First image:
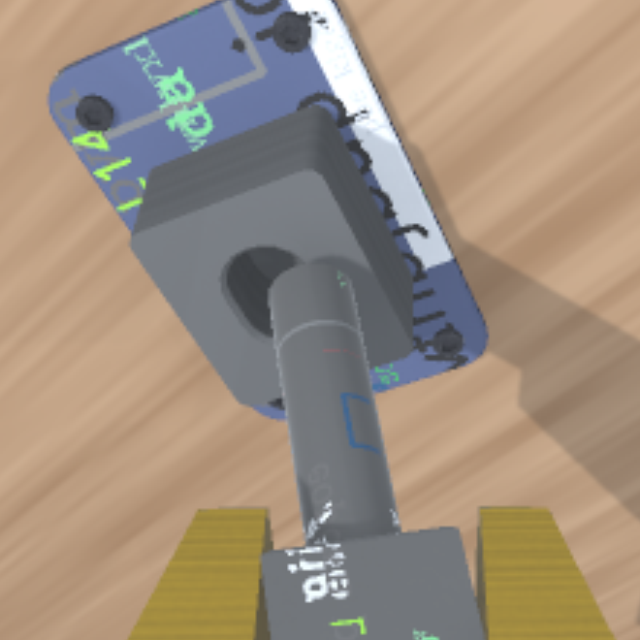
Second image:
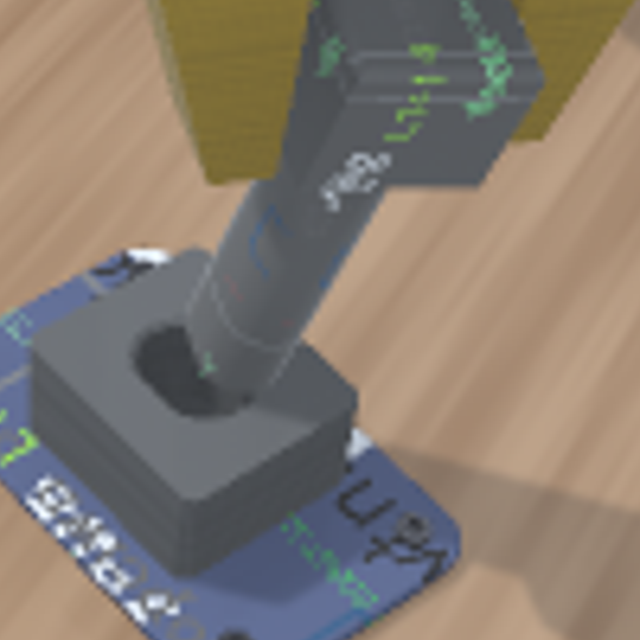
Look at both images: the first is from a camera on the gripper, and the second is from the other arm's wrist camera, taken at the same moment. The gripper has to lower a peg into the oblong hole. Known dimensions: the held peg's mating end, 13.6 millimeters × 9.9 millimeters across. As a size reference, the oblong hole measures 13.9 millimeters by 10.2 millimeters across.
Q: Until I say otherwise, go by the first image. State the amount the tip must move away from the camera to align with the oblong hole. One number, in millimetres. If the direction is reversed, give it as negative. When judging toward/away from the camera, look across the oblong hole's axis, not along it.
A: +2
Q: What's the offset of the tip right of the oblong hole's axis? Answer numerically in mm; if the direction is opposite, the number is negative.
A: +4
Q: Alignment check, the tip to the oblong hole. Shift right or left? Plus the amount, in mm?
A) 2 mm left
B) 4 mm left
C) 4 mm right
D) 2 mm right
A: B
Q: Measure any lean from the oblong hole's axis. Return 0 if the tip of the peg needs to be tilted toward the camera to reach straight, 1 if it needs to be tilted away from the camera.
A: 1
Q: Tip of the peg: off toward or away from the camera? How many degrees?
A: Toward, 8°
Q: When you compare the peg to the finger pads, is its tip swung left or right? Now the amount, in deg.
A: left, 9°
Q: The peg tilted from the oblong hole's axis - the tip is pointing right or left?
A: left
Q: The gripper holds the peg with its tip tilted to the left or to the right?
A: The tip is tilted to the left.
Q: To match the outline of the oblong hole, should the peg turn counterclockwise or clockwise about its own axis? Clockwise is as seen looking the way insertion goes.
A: counterclockwise
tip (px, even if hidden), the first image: (310, 299)
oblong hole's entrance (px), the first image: (276, 298)
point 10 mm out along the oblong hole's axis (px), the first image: (269, 352)
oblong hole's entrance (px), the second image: (194, 368)
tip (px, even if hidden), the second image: (230, 345)
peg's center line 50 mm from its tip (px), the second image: (395, 47)
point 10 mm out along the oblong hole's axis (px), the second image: (201, 305)
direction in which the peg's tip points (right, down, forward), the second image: [-0.31, 0.50, 0.81]
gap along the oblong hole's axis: 1 mm
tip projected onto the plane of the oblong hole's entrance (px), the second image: (229, 354)
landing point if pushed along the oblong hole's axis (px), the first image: (311, 292)
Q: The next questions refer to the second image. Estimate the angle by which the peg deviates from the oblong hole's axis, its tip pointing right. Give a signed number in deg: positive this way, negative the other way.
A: -13
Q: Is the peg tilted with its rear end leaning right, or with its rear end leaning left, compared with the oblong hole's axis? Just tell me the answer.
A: right
